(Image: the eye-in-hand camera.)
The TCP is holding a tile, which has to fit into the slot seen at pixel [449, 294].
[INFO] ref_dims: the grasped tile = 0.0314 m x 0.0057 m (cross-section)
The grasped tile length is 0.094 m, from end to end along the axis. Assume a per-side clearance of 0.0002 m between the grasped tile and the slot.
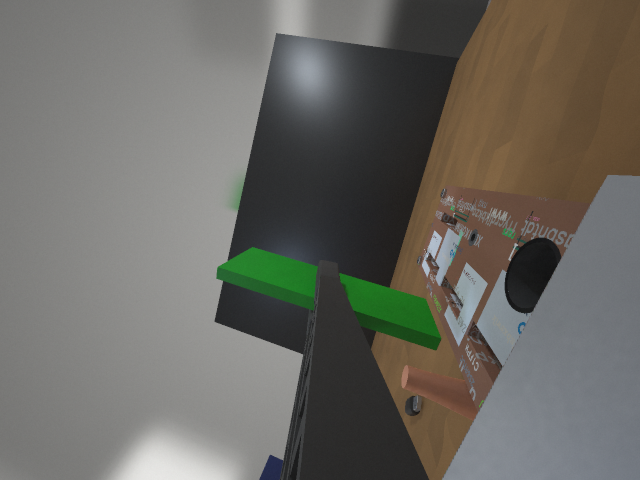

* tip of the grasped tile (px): [430, 321]
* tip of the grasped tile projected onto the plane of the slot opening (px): [447, 326]
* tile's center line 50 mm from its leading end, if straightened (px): [321, 287]
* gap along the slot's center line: 7 mm
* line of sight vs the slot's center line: 70 degrees
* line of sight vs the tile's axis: 72 degrees
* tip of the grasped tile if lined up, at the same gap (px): [434, 289]
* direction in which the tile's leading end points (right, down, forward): [0.95, 0.27, -0.15]
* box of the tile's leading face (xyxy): [422, 298, 441, 350]

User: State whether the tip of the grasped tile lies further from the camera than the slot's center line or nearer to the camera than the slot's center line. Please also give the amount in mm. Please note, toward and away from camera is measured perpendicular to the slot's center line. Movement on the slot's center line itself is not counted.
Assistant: nearer, 6 mm

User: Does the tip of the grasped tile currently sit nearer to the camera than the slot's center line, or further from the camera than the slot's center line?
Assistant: nearer
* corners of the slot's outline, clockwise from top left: [443, 275], [462, 305], [457, 318], [439, 285]
